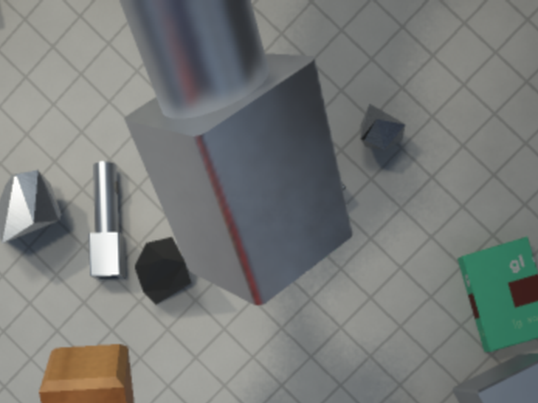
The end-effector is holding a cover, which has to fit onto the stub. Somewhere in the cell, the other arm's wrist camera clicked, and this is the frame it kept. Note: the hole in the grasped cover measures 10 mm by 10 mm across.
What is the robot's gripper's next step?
Tilt the cover's tail end 18 deg to the right and 10 deg away from the viewer, pivoting on its leading end. Twist it 31 deg clockwise, as seen from its tail end. Move the cover 2.21 cm to the left and 1.05 cm toward the viewer. Then push it straight on.

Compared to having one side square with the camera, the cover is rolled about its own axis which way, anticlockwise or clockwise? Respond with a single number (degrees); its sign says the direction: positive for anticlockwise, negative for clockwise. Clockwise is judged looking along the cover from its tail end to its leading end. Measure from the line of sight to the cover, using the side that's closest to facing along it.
31
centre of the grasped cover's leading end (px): (267, 254)
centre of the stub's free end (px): (84, 361)
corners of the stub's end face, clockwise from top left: (56, 347), (119, 343), (115, 376), (46, 380)
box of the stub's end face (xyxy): [46, 343, 119, 380]
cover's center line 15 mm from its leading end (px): (230, 138)
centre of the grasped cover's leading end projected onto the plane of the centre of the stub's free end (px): (266, 309)
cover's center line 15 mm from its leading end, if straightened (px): (269, 121)
